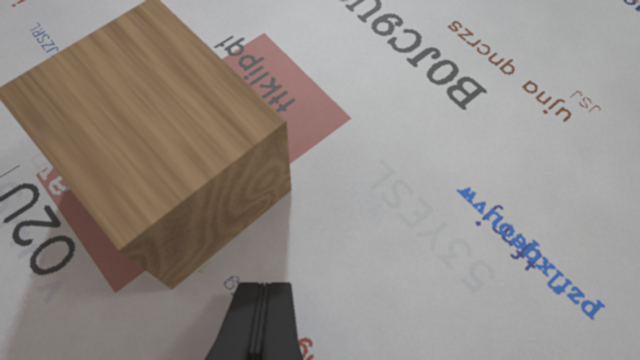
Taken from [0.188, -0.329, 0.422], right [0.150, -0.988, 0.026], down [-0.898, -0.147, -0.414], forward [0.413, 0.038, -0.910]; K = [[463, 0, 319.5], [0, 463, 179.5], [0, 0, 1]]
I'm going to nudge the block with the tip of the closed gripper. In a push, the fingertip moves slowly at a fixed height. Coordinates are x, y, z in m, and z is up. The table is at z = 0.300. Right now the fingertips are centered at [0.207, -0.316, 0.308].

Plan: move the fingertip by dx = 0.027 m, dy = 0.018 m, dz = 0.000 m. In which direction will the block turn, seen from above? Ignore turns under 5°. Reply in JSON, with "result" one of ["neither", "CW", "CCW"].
{"result": "CCW"}
